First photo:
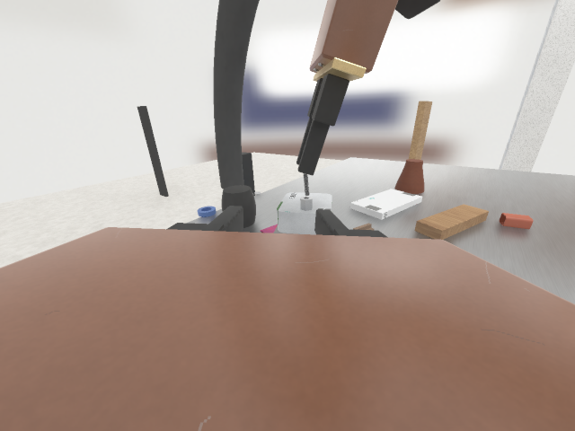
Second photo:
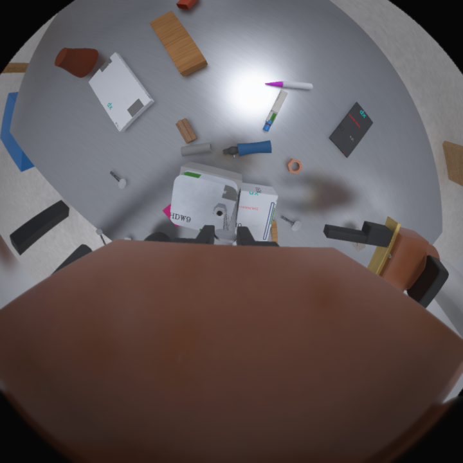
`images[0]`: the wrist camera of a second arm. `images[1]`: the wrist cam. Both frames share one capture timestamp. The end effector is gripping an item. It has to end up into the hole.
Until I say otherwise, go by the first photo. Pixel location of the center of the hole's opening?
(306, 197)
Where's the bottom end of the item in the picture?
(307, 195)
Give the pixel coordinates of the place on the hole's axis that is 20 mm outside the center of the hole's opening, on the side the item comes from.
(306, 180)
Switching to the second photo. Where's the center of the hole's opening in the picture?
(219, 213)
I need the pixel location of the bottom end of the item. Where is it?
(226, 216)
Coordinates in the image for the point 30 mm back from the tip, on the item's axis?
(225, 234)
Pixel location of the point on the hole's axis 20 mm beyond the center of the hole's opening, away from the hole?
(217, 222)
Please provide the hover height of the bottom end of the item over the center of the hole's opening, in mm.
5.6 mm
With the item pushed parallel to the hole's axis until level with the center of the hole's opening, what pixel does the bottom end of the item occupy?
(226, 213)
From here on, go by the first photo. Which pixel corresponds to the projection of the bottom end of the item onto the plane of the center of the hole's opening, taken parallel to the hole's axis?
(307, 200)
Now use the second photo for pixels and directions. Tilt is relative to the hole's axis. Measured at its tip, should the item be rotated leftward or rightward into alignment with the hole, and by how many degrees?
Rightward, 4°
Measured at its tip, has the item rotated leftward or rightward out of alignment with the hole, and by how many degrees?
Leftward, 4°
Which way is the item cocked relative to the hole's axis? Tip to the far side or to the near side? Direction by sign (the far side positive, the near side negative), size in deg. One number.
-5
